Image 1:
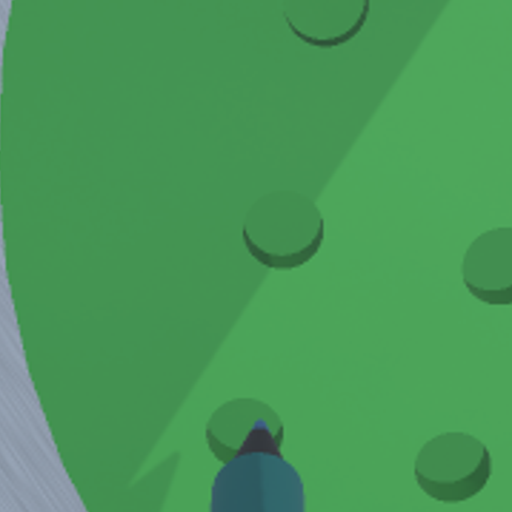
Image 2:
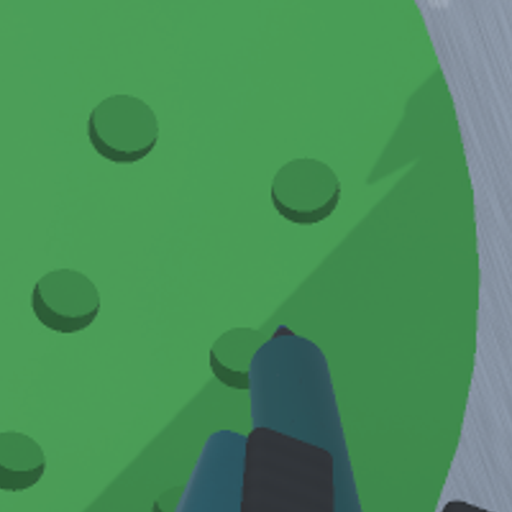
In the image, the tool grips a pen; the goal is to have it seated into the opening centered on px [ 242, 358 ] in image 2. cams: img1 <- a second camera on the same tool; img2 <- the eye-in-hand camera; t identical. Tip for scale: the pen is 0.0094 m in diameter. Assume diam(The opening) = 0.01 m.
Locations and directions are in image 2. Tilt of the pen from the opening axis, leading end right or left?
left
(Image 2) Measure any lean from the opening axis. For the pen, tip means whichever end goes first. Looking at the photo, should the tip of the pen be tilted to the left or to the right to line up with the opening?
To the right.
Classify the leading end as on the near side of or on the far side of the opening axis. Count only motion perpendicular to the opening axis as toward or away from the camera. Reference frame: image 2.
near side
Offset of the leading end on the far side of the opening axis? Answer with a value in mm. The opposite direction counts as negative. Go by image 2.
-15.0
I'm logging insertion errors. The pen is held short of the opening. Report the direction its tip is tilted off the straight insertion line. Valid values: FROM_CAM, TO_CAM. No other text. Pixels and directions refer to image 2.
FROM_CAM
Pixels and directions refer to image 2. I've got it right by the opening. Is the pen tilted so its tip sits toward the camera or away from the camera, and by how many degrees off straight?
Tip away from the camera, 4°
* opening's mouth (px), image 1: (283, 230)
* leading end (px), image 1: (260, 422)
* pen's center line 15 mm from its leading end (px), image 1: (258, 484)
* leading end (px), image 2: (281, 328)
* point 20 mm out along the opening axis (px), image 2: (240, 415)
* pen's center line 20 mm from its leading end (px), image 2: (289, 381)
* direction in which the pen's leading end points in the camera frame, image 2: [-0.06, -0.22, 0.97]
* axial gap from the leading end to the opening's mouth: 25.6 mm
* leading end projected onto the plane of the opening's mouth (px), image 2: (280, 263)
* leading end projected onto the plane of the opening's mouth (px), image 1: (258, 349)
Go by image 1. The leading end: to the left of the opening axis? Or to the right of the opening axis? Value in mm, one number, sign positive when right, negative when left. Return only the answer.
-4.1
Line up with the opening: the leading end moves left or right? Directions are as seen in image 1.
right
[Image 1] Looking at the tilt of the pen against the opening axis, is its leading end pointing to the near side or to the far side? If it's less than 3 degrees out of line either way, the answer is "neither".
near side
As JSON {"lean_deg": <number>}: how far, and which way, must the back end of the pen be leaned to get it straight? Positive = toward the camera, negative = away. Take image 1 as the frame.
{"lean_deg": 4}
